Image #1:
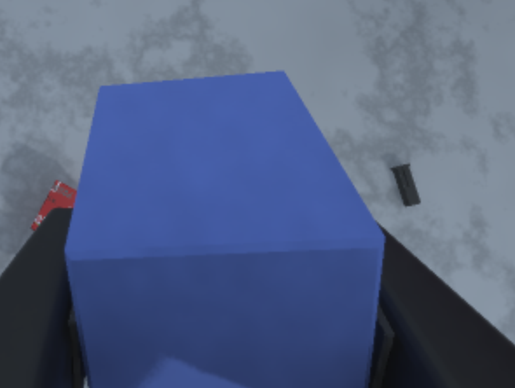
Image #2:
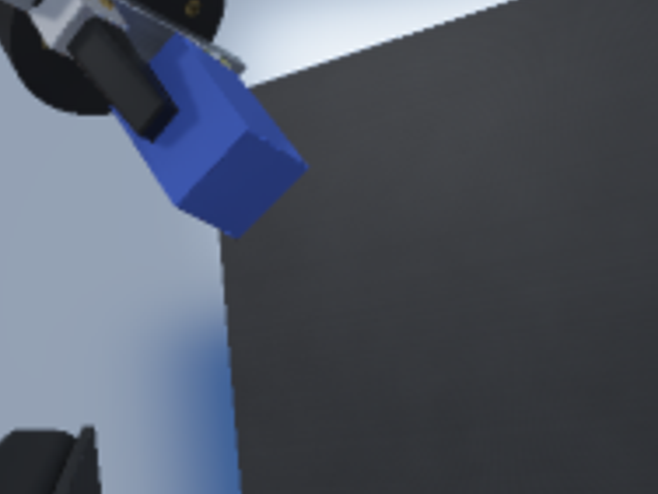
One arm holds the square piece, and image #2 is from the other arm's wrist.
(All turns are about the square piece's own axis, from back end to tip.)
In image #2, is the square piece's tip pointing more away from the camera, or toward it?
Toward

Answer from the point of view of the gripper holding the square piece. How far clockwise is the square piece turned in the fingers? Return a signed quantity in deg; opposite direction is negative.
-5
